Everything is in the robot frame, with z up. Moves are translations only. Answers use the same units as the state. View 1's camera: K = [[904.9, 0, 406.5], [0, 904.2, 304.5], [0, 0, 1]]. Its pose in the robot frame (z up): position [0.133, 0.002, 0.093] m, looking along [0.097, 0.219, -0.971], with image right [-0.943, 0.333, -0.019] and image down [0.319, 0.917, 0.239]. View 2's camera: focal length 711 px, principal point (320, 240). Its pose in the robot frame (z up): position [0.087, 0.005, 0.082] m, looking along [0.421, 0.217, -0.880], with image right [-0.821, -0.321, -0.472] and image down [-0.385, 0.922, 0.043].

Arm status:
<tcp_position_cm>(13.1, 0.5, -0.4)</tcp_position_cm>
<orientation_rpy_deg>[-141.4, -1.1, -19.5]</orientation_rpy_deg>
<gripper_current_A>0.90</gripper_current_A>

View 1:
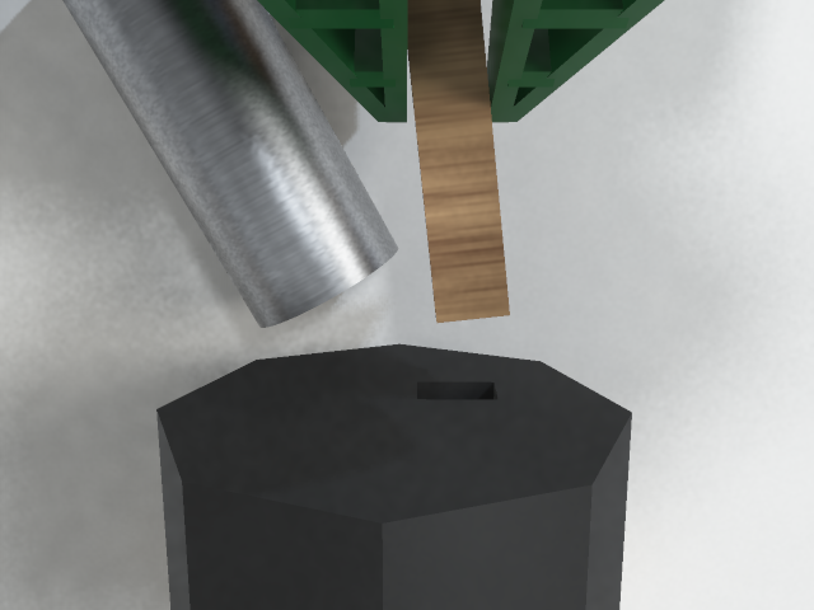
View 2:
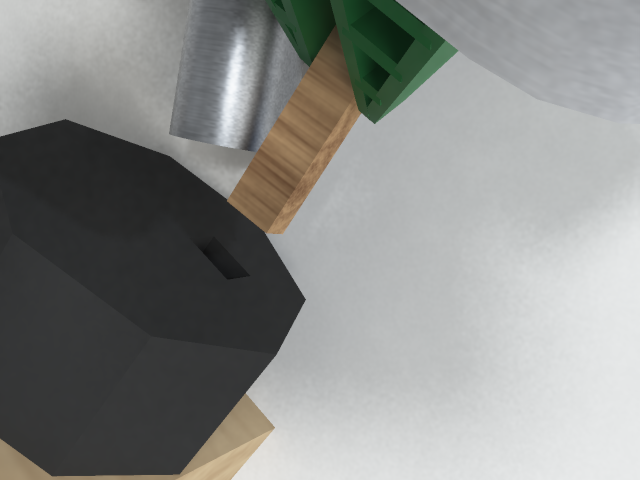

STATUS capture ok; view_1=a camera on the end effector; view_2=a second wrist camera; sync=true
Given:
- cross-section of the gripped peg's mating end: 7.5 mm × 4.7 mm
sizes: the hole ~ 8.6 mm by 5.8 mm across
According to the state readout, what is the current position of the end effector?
(13.1, 0.5, -0.4)

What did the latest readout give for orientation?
[-141.4, -1.1, -19.5]

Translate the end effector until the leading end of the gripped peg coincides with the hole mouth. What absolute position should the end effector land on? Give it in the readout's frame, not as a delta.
(13.5, 1.3, -0.5)
